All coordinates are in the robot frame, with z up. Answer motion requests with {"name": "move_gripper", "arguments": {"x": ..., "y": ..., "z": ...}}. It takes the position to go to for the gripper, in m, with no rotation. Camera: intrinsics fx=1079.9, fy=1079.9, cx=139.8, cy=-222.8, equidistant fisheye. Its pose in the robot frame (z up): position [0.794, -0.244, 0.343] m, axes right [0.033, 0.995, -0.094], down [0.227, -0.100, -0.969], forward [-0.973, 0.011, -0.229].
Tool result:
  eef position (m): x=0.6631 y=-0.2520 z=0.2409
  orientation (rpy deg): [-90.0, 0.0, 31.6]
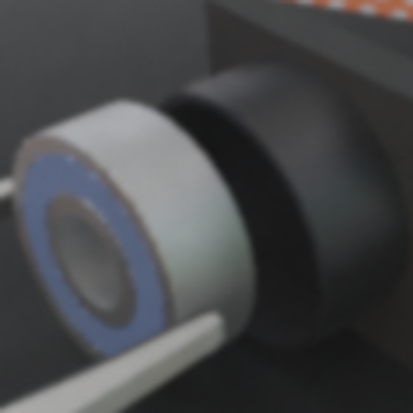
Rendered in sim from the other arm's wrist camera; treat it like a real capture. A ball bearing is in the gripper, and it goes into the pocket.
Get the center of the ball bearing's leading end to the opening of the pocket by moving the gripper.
{"name": "move_gripper", "arguments": {"x": 0.6655, "y": -0.2416, "z": 0.2413}}
